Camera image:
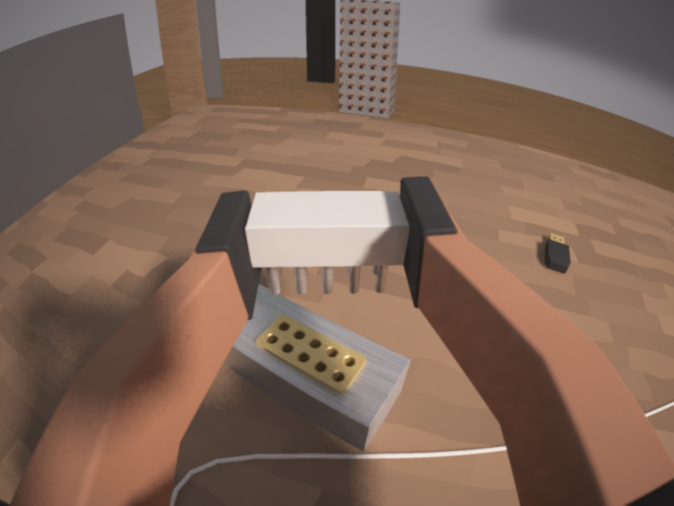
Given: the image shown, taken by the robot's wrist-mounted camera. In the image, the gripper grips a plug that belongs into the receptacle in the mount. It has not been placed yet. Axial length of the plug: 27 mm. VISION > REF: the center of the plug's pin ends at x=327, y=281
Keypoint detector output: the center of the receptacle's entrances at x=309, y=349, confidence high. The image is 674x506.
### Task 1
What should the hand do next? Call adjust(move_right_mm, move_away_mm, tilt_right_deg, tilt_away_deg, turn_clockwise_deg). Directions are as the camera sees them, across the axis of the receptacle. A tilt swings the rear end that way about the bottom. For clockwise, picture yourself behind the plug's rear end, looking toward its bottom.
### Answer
adjust(-7.5, 1.9, 0, 0, 34)

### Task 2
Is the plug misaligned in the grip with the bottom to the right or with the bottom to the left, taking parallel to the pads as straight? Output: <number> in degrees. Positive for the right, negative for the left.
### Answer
-5

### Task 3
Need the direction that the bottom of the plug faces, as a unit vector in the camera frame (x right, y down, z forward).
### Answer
[-0.01, 0.76, 0.65]

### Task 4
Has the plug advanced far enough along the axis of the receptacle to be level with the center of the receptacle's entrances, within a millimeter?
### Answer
no

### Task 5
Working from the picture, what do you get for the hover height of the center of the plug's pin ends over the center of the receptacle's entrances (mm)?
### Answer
39.7 mm

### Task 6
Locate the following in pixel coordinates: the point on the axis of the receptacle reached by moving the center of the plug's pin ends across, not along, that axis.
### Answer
x=303, y=278

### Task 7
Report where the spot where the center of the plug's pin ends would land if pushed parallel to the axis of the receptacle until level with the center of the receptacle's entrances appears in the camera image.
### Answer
x=328, y=352
